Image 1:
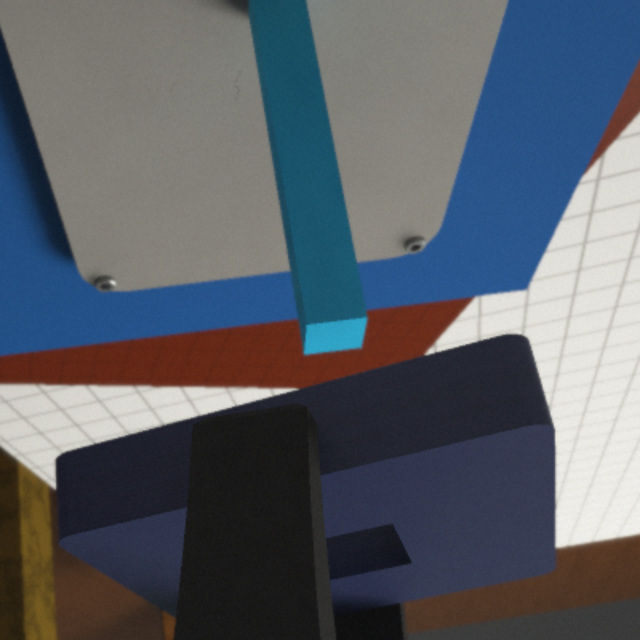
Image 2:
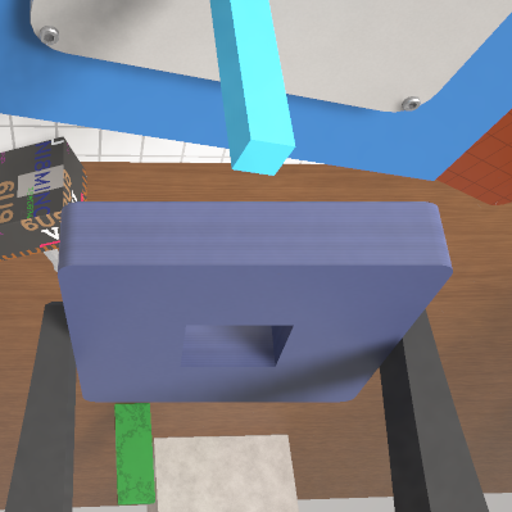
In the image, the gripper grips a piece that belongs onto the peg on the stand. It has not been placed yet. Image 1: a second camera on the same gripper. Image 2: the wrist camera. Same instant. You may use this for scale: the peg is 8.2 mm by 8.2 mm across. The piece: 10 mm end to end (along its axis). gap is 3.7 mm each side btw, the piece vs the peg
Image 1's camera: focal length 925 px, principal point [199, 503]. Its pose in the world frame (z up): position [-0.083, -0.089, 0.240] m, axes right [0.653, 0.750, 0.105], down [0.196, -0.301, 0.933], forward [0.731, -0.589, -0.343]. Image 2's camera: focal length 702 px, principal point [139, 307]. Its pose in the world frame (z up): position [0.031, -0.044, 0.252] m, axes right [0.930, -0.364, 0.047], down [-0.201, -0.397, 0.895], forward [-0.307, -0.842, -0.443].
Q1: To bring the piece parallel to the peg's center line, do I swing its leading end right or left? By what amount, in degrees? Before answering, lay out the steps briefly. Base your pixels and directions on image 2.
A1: Leading end at [229, 292]
10 mm back along its center line: [233, 348]
If it were straight, that would be at [236, 348]
The difference has a component of 2.8 px left
At about 6.47 px/mm, that's 2.8 / 6.47 = 0.4 mm
Its back end leans asin(0.4 / 10) = 2° that way, so its leading end points right
Answer: Left, 2°

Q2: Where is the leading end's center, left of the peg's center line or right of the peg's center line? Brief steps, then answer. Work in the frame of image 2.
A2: Leading end at [229, 292], peg at [263, 158]
Gap along the axis ≈ 24.0 mm
Pushed straight on, it lands at [215, 172]
Its miss has a component of 48.7 px left
Scale that way ≈ 5.79 px/mm
Offset = 48.7 / 5.79 = 8.4 mm
Answer: Left

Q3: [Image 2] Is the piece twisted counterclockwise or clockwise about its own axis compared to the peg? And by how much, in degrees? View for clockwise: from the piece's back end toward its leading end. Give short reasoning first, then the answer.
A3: Across its leading end, its midline runs from [75, 292] to [384, 292]
Matched to the peg, that would run from [77, 270] to [366, 311]
So it's rolled about 16° counterclockwise
Answer: Counterclockwise, 16°

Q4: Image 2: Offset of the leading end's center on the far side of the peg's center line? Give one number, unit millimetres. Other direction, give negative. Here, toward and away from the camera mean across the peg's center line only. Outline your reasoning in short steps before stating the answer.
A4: Image 2: leading end at [229, 292], peg at [263, 158]
Image 1: leading end at [324, 484], peg at [334, 336]
Let g be the gap along the axis, d the offset away from image 2's camera, and s the offset to the right in image 2
s ≈ -8.4 mm
In image 2 it looks 20.0 mm out along the axis: 0.8 g + 0.6 d + 0.03 s = 20.0
In image 1 it looks -4.3 mm across the axis (right is positive): -0.95 d + 0.32 s = -4.3
Solving: g = 24.0 mm, d = 1.7 mm
Answer: 1.7

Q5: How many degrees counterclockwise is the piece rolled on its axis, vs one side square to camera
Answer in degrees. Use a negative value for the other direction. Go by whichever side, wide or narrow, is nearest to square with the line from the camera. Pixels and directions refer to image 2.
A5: -8

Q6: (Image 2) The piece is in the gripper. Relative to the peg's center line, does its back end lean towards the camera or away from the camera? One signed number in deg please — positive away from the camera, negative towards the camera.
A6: -1
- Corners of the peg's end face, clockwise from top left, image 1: [306, 324], [367, 317], [361, 347], [304, 354]
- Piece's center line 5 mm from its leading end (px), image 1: [331, 521]
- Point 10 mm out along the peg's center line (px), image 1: [346, 400]
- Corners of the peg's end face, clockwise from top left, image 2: [251, 139], [295, 146], [274, 175], [231, 169]
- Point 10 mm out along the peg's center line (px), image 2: [270, 206]
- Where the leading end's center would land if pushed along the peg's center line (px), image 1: [297, 316]
